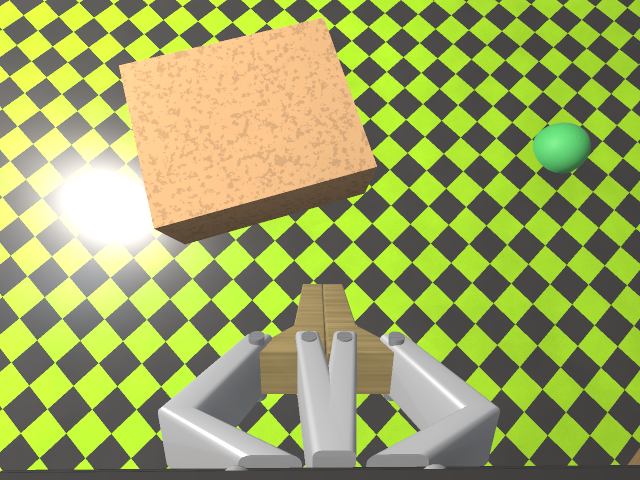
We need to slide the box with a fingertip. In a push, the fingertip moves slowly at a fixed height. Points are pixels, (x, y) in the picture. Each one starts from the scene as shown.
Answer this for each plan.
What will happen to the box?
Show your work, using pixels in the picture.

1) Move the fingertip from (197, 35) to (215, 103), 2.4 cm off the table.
Center of mass: (251, 134)
Looking along the push, its line passes 1.7 cm right of the center of mass.
Pushing on the right turns it counterclockwise.
Answer: It slides, and turns counterclockwise by about 10° (seen from above).

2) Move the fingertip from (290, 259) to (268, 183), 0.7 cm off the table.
Center of mass: (251, 134)
Looking along the push, its line passes 0.1 cm right of the center of mass.
That leaves almost no lever to turn it.
Answer: It slides along with almost no turn.
